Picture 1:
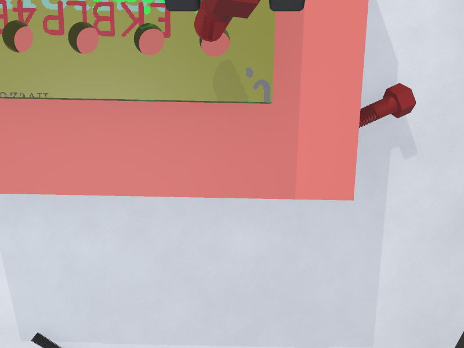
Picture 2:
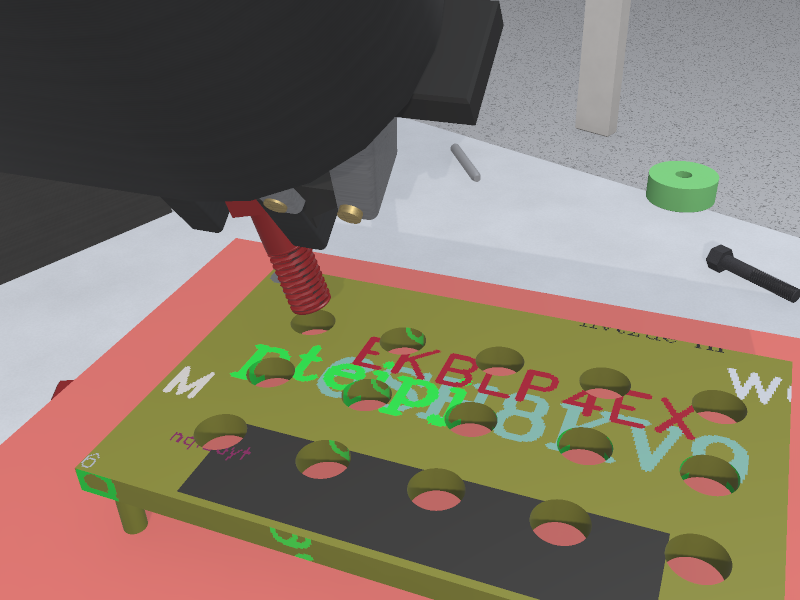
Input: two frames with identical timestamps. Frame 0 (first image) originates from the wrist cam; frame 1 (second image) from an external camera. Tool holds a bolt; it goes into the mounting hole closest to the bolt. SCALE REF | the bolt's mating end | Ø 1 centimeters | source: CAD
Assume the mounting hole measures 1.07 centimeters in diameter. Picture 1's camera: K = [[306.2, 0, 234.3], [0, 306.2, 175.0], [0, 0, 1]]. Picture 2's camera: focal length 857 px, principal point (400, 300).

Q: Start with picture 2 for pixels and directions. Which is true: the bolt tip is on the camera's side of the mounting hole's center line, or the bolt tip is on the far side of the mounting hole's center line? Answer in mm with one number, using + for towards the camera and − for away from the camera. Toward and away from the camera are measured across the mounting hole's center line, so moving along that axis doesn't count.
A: 2.8
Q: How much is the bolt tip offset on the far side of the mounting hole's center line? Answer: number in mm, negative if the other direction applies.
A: -2.8
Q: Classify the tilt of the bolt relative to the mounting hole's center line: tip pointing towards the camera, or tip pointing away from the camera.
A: Towards
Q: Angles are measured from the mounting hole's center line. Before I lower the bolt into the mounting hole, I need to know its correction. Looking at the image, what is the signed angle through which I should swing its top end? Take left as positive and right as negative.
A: -15°
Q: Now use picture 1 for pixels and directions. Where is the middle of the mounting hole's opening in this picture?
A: (214, 40)
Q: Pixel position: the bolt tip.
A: (208, 26)
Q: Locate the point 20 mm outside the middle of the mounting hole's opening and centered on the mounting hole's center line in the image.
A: (210, 19)
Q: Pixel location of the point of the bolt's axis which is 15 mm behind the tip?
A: (218, 6)
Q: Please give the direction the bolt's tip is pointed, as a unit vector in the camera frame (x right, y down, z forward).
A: [-0.27, -0.08, 0.96]
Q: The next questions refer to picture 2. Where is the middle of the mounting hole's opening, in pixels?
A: (313, 322)
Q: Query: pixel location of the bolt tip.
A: (311, 303)
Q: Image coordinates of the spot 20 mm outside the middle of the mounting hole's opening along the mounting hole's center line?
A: (305, 248)
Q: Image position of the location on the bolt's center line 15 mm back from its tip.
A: (288, 248)
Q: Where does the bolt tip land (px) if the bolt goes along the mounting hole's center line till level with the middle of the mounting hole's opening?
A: (314, 328)
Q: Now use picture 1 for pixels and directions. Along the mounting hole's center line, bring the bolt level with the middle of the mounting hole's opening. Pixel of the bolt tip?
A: (210, 33)
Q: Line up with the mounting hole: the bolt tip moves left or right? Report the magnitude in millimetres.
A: Right, 0.9 mm
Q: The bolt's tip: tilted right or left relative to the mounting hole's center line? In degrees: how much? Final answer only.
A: Left, 16°
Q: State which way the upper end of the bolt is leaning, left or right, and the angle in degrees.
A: Right, 16 degrees
